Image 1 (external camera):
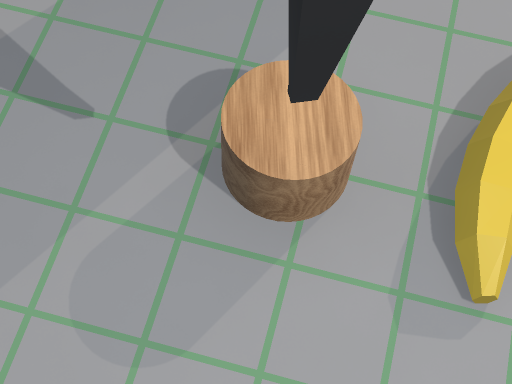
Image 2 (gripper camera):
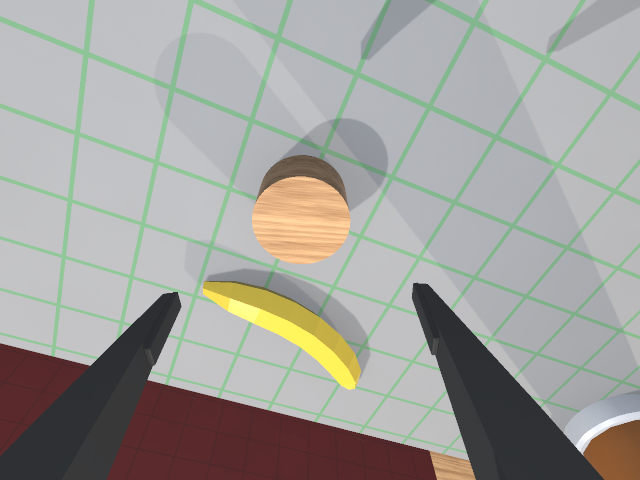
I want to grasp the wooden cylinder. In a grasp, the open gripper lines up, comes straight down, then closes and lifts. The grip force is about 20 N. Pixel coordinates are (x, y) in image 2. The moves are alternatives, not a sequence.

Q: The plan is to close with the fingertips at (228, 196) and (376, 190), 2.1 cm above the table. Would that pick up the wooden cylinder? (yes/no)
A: yes

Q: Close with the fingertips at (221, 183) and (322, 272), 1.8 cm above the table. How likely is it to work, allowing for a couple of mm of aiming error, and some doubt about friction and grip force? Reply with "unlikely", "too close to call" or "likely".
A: unlikely

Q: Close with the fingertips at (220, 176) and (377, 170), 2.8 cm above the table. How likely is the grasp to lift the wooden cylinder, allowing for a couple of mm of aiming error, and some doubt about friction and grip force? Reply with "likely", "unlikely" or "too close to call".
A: unlikely
